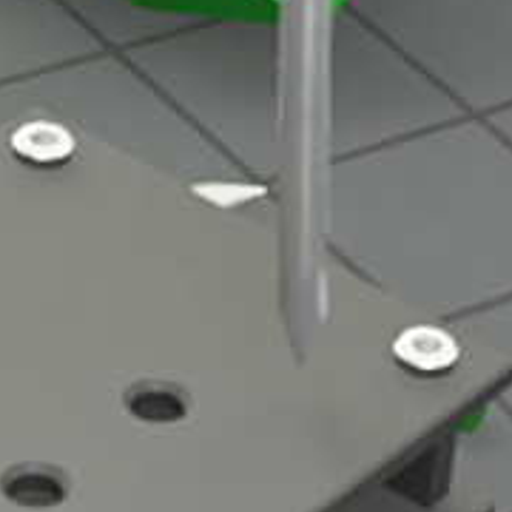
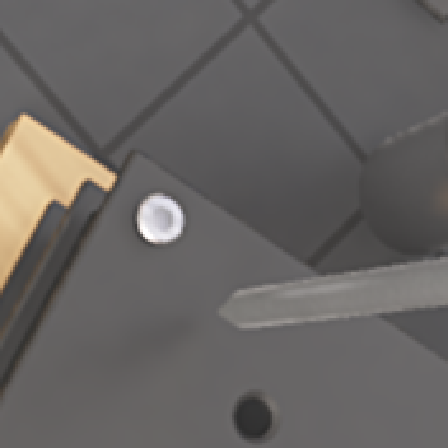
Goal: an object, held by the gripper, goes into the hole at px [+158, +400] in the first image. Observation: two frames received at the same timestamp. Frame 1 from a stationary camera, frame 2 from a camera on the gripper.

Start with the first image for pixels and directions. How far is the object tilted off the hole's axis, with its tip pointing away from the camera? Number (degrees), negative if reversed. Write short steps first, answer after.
If it were straight, the object would be seen about 53° from end-on
It's seen about 51° from end-on
Its rear end leans 53 - 51 = 2° closer to the camera, so its tip points farther from the camera
So: 2
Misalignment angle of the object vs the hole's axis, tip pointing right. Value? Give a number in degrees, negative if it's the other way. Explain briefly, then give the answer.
Tip at (301, 365)
30 mm back along its center line: (304, 52)
If it were straight, that would be at (339, 49)
The difference has a component of 34.0 px left
At about 13.33 px/mm, that's 34.0 / 13.33 = 2.6 mm
Its rear end leans asin(2.6 / 30) = 5° that way, so its tip points right
So: 5
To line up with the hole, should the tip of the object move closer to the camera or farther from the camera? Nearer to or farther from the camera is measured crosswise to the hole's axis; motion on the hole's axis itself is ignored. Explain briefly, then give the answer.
The first image: tip at (301, 365), hole at (158, 400)
The second image: tip at (220, 312), hole at (256, 417)
Let g be the gap along the axis, d the offset away from the first image's camera, and s the offset to the right in the first image
s ≈ 11.0 mm
In the first image it looks 3.8 mm out along the axis: 0.79 g + 0.61 d - 0.01 s = 3.8
In the second image it looks -1.3 mm out along the axis: 0.42 g - 0.9 d + 0.12 s = -1.3
Solving: g = 2.0 mm, d = 3.8 mm
So: Closer
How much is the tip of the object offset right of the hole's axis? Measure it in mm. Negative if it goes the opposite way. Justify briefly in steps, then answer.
Tip at (301, 365), hole at (158, 400)
Gap along the axis ≈ 2.1 mm
Pushed straight in, it lands at (299, 385)
Its miss has a component of 138.7 px right
Scale that way ≈ 12.64 px/mm
Offset = 138.7 / 12.64 = 11.0 mm
So: 11.0
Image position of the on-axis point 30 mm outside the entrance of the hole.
(187, 83)
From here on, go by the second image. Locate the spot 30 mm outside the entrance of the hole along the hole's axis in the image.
(390, 386)
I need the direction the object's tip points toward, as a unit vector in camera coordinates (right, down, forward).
[-0.42, -0.08, 0.91]
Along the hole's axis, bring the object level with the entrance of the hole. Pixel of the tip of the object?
(212, 315)
